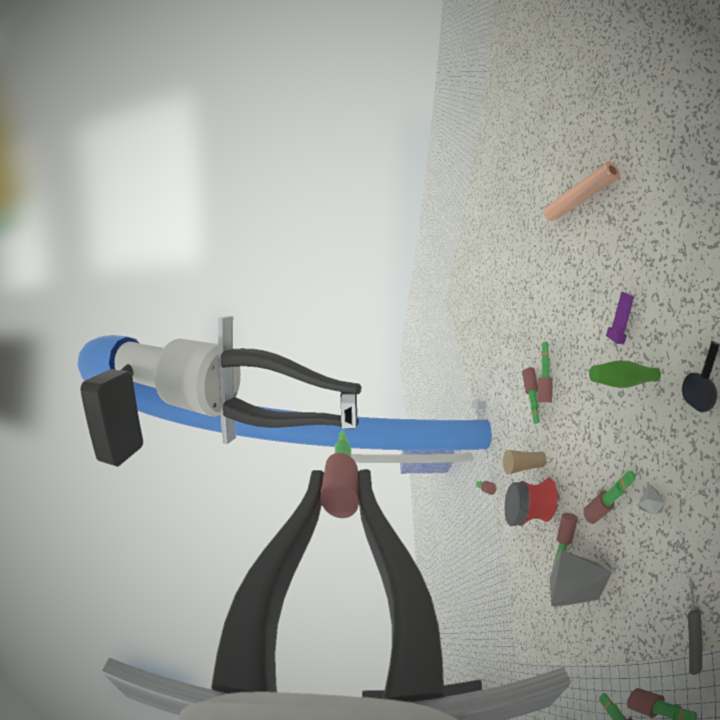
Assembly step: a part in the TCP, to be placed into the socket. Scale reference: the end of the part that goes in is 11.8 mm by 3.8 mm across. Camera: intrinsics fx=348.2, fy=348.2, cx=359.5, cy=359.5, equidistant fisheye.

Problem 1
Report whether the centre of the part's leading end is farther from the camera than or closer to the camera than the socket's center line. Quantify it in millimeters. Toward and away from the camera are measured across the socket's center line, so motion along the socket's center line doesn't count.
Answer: 2.6 mm farther
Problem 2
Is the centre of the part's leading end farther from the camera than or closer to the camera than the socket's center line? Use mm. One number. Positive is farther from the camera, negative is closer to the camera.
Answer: 2.6
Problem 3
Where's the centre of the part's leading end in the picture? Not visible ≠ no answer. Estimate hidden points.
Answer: (344, 436)
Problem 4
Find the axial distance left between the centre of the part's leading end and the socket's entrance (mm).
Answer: 29.4
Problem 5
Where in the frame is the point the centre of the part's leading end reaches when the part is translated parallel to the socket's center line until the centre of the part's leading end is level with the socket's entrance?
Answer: (345, 419)
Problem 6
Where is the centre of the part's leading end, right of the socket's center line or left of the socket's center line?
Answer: Left
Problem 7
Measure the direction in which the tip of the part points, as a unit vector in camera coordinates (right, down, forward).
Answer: [-0.01, -0.21, 0.98]
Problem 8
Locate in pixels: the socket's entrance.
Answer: (348, 415)
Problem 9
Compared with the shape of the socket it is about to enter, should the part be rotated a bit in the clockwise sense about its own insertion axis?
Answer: Yes
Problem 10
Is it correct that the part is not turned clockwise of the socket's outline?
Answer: Yes
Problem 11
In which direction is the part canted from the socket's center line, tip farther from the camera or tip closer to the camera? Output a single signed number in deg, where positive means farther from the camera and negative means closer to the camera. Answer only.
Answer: 0.0
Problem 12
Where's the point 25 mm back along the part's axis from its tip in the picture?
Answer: (342, 454)
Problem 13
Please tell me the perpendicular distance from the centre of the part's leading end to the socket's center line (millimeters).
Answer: 3.3
